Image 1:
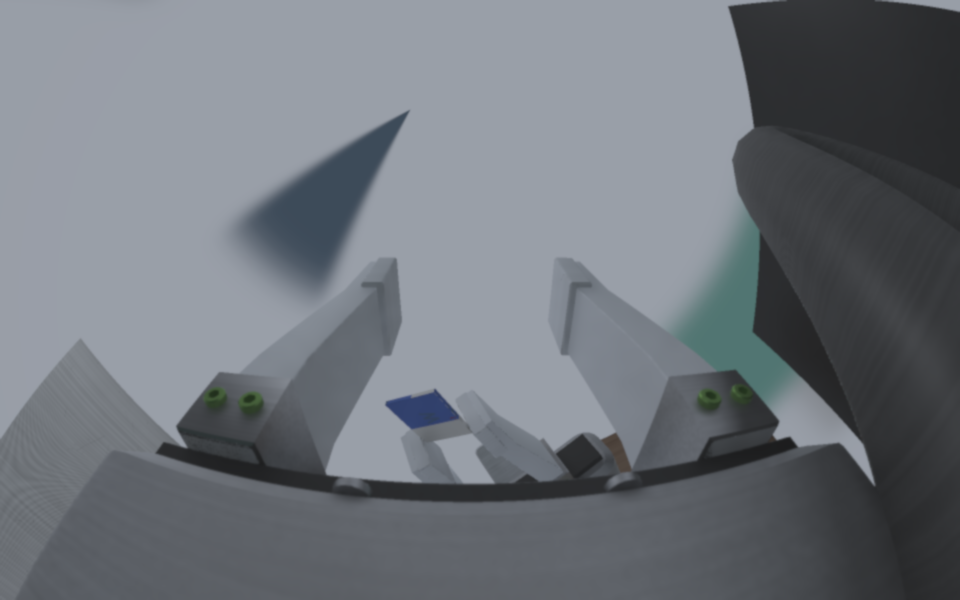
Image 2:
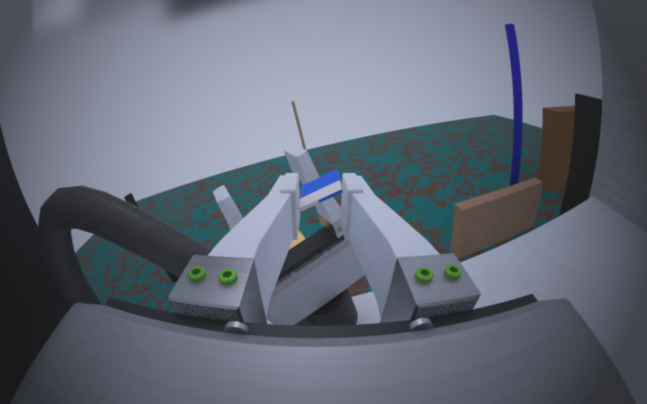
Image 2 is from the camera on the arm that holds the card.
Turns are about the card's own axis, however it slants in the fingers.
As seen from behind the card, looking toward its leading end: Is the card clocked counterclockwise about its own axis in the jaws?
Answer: Yes
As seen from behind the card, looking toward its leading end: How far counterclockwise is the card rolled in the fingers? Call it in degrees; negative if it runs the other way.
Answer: 27
